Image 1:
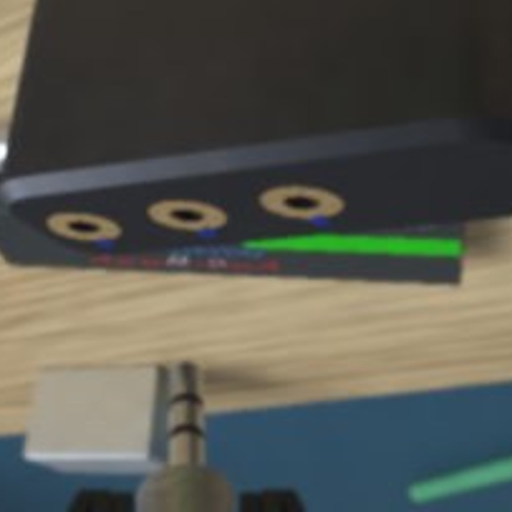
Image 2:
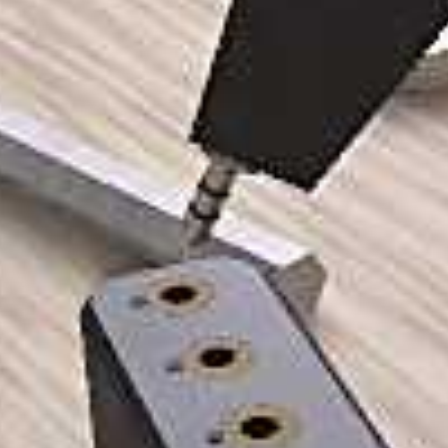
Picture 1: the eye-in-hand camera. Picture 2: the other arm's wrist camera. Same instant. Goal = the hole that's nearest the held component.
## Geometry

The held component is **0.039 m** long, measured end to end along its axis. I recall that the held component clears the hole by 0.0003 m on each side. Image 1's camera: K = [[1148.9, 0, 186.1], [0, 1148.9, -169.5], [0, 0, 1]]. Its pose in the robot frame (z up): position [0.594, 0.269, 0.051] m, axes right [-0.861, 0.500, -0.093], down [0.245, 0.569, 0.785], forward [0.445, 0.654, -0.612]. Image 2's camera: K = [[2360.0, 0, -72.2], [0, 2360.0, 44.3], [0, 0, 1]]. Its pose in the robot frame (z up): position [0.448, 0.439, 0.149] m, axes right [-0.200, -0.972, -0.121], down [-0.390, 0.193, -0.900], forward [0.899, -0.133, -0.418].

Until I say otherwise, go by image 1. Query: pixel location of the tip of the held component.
[186, 369]
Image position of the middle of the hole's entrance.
[187, 215]
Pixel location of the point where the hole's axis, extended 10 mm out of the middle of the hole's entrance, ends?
[178, 306]
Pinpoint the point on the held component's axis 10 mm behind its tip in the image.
[186, 456]
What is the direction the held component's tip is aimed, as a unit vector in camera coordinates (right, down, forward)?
[0.00, -0.45, 0.89]
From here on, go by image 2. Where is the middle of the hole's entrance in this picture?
[217, 357]
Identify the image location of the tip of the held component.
[190, 238]
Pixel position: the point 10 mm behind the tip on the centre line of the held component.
[222, 171]
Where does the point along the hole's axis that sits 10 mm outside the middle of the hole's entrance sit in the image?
[210, 280]
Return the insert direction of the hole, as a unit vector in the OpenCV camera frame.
[0.12, 0.90, 0.42]
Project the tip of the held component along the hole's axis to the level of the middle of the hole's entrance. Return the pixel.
[201, 363]
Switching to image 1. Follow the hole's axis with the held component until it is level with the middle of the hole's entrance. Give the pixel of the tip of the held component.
[199, 221]
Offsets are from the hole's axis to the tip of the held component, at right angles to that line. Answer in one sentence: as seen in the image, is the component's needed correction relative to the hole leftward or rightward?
Its needed correction is leftward.
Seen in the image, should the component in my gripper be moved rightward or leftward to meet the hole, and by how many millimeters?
Leftward, 1 mm
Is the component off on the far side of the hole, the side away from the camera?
Yes
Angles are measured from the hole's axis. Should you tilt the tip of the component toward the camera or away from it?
toward
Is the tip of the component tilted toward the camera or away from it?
away
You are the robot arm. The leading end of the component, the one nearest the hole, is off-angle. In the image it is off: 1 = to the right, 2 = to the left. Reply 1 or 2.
2
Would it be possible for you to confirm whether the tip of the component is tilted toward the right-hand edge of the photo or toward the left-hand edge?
It is tilted toward the left-hand edge.
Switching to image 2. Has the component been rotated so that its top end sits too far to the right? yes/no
yes
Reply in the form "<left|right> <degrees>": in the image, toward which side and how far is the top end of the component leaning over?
right 23
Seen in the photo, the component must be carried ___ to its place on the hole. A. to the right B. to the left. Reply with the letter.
A
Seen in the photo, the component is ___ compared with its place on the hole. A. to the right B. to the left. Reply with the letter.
B
